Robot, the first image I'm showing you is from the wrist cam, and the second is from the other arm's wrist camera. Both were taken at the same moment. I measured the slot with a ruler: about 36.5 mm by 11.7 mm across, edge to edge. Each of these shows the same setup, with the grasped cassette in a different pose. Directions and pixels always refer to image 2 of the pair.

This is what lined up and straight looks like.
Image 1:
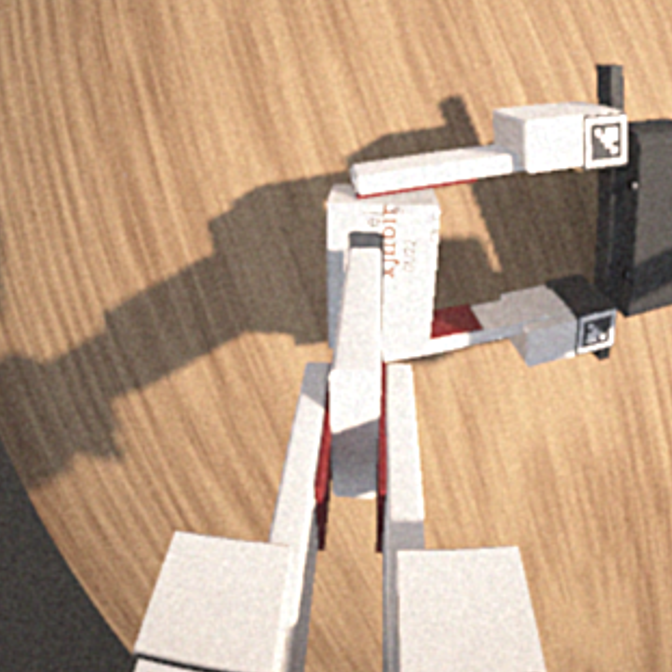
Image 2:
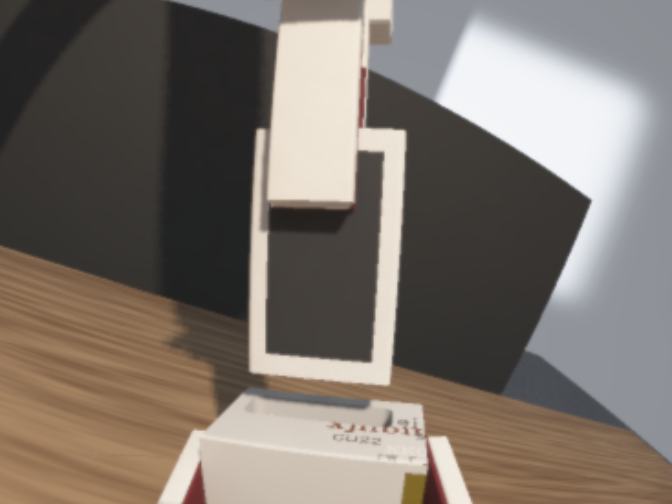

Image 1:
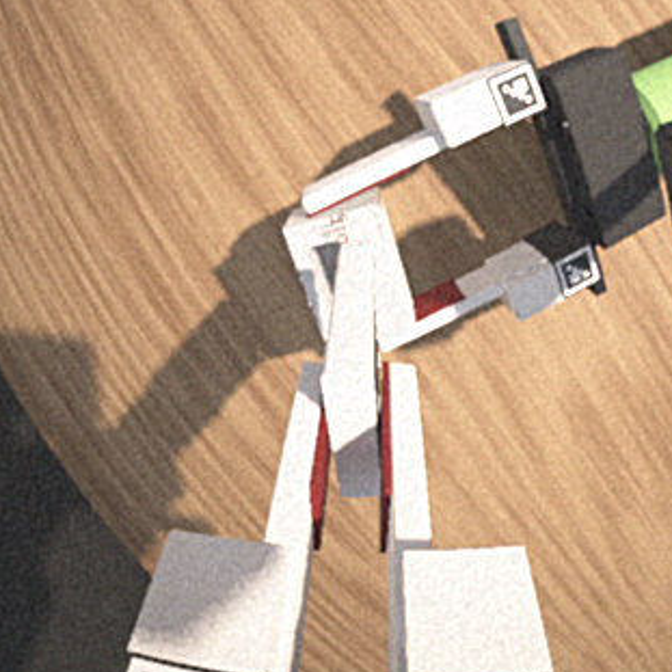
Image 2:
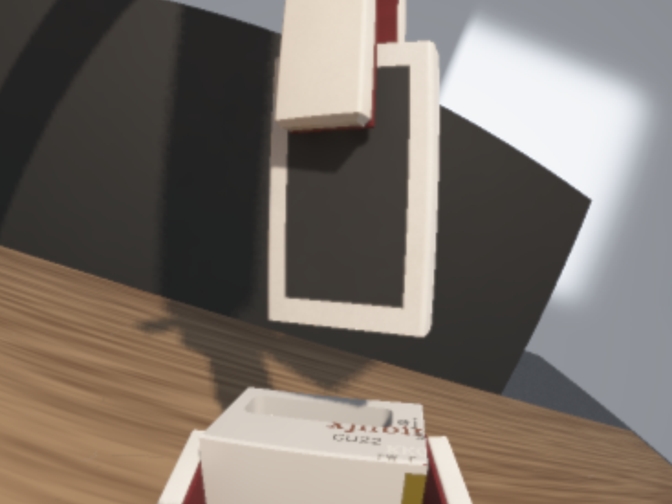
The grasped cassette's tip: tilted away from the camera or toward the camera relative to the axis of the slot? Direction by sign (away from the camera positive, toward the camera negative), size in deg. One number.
0

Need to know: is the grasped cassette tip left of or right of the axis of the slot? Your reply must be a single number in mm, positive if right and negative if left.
+6

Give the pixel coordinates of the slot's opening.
[318, 410]
